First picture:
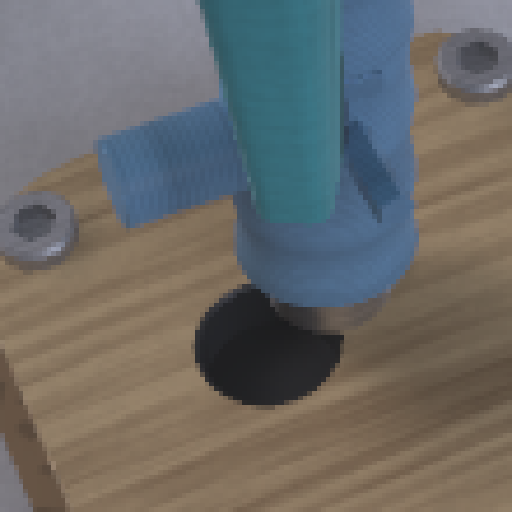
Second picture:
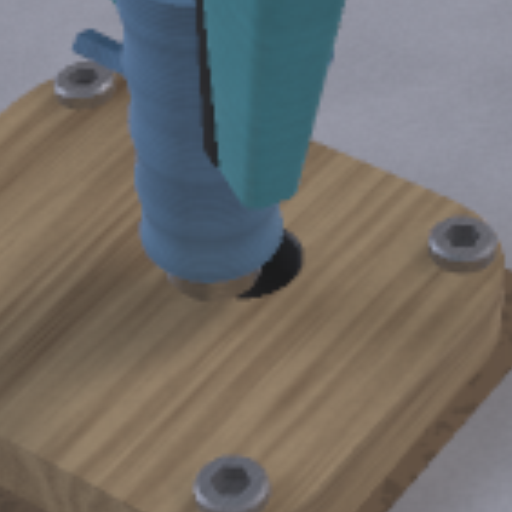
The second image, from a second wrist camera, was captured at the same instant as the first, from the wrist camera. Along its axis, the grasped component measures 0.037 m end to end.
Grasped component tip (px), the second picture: (213, 266)
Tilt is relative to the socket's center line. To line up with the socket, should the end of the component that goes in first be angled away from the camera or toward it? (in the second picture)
toward
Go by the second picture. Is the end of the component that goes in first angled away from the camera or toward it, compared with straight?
away
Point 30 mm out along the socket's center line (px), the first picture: (229, 91)
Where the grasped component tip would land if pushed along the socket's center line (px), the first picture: (331, 312)
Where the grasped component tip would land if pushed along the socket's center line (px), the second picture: (217, 292)
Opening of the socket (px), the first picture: (268, 342)
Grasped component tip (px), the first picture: (329, 287)
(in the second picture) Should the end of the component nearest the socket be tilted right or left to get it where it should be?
right
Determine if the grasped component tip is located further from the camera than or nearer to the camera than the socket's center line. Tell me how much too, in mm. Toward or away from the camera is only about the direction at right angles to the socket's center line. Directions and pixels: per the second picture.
4.1 mm nearer
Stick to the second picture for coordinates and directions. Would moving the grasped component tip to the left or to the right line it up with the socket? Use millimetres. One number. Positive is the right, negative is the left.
+3.0
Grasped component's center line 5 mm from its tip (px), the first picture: (326, 242)
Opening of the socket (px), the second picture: (246, 258)
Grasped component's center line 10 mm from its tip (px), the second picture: (209, 193)
